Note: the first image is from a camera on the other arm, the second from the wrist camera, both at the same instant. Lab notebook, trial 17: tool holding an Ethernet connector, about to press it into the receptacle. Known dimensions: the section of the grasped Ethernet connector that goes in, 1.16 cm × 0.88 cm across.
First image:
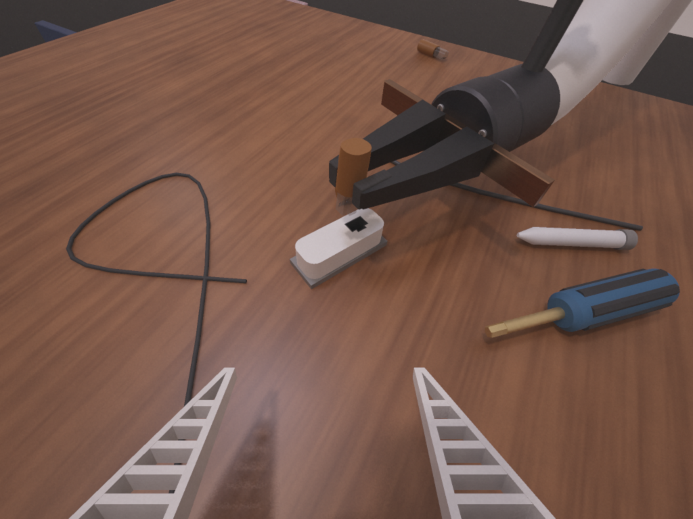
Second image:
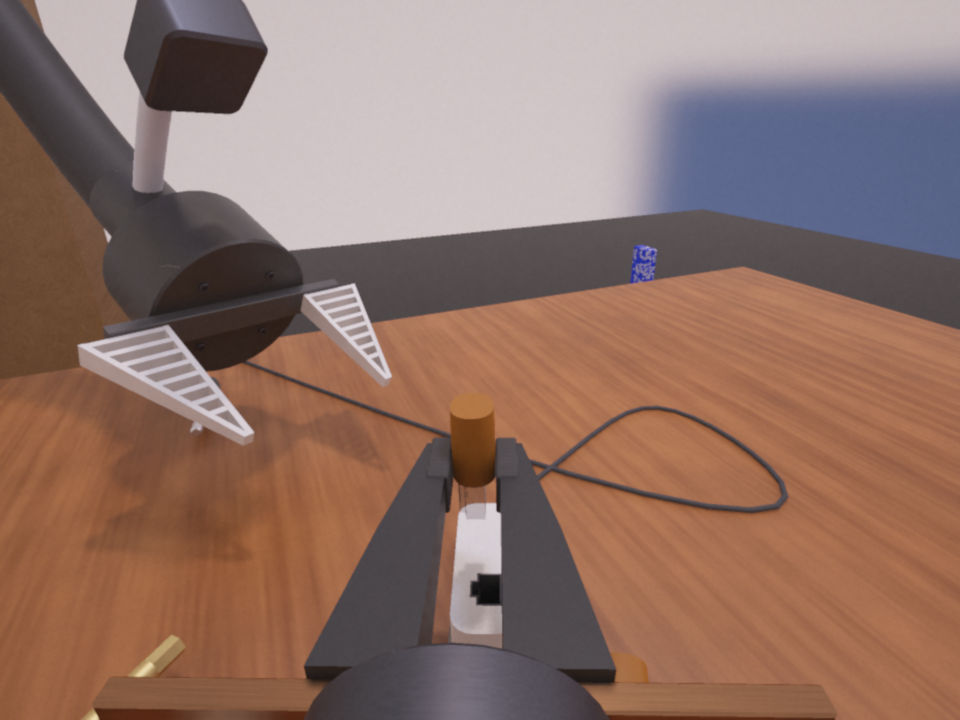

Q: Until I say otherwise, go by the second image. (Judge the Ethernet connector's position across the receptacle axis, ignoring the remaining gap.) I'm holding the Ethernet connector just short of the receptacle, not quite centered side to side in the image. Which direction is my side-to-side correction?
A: Rightward.

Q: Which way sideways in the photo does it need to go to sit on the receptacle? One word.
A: right

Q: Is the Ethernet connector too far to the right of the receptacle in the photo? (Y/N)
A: N

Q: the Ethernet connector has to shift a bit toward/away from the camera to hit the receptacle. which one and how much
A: toward, 13.0 mm

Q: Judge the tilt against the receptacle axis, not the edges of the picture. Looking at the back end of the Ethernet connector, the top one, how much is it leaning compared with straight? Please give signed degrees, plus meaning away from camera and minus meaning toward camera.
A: -2.9°

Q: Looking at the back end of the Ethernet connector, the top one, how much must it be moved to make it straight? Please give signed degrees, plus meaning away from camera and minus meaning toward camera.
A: +2.9°

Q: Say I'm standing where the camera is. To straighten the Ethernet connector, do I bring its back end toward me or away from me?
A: Away
